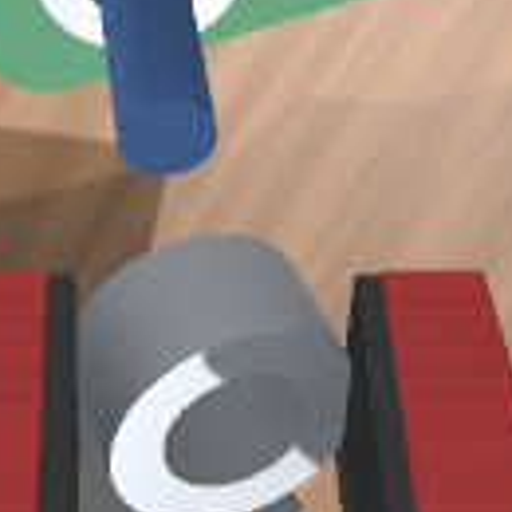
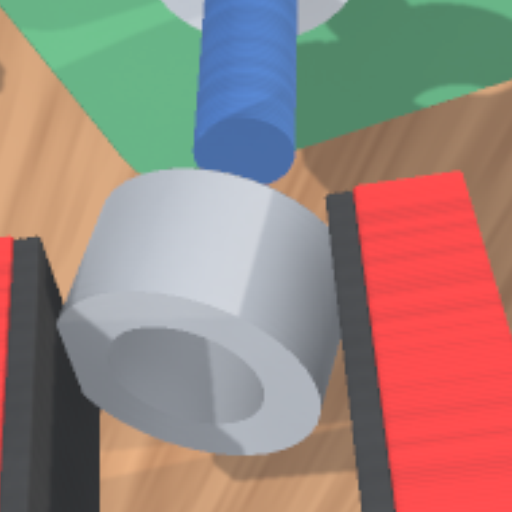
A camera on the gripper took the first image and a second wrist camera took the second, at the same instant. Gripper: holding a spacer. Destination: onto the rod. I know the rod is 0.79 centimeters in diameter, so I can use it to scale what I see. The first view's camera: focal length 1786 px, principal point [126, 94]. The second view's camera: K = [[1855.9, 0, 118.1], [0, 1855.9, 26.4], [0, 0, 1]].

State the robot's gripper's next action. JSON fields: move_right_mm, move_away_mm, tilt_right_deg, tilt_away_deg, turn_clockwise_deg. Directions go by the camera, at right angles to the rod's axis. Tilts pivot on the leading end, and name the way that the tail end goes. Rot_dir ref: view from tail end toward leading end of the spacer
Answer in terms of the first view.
{"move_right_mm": 0.9, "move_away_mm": -5.4, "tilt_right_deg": -14, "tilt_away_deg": 0, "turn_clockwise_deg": 0}

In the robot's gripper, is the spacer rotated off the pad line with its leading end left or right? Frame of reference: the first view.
left
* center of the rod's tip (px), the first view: [167, 138]
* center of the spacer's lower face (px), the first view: [185, 327]
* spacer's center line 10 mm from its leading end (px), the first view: [234, 426]
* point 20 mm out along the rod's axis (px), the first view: [198, 331]
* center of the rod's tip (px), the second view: [243, 153]
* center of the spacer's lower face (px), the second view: [226, 251]
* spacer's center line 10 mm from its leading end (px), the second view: [186, 370]
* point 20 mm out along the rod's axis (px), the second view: [234, 363]
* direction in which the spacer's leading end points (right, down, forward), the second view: [0.30, -0.71, 0.64]
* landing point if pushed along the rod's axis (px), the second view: [234, 103]
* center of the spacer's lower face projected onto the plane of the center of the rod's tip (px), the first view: [164, 190]
